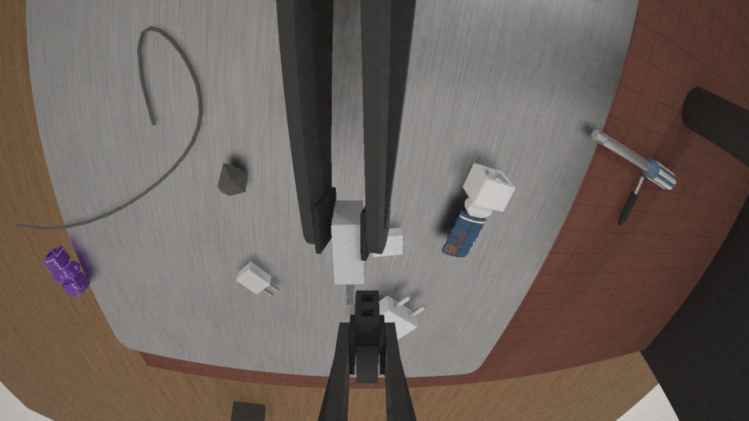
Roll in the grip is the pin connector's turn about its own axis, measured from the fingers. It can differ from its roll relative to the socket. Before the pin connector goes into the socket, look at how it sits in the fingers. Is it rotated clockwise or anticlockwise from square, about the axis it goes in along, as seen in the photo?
It's rotated anticlockwise from square.

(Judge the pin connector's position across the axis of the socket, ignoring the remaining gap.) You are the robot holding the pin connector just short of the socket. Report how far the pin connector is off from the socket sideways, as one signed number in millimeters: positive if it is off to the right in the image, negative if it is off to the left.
-5.8 mm
